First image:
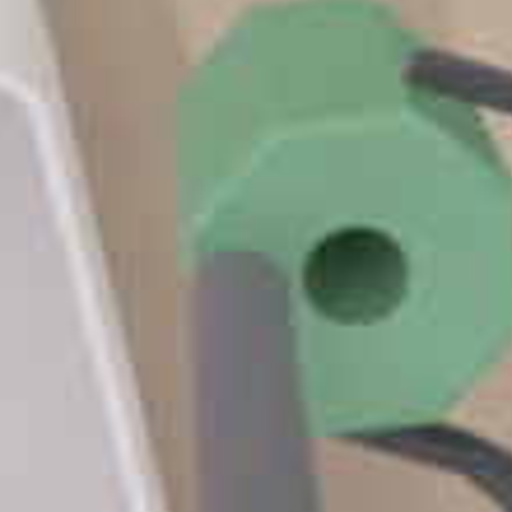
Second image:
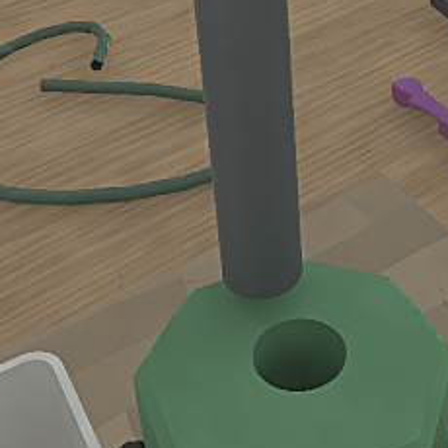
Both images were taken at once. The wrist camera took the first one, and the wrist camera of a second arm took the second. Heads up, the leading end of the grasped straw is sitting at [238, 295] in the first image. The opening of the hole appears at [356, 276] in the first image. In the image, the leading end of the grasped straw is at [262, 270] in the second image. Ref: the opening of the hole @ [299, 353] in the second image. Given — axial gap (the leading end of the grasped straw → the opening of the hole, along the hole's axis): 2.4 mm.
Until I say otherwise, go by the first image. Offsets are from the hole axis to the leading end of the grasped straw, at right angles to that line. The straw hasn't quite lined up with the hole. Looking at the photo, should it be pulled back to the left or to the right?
It should be pulled back to the right.

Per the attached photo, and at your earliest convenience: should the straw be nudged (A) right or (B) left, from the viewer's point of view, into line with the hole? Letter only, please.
A

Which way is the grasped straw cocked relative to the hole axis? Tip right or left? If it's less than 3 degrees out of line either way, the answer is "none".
none
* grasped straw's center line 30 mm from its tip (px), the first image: [252, 451]
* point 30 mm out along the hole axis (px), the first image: [394, 425]
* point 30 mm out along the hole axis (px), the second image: [285, 105]
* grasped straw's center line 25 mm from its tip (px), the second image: [246, 77]
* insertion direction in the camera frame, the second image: [0.04, 0.91, 0.42]
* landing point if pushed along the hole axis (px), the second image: [263, 287]
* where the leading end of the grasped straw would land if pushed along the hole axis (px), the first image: [237, 284]

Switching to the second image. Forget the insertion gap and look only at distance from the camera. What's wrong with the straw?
Too far from the camera.

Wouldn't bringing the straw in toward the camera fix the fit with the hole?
Yes

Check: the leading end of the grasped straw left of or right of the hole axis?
left
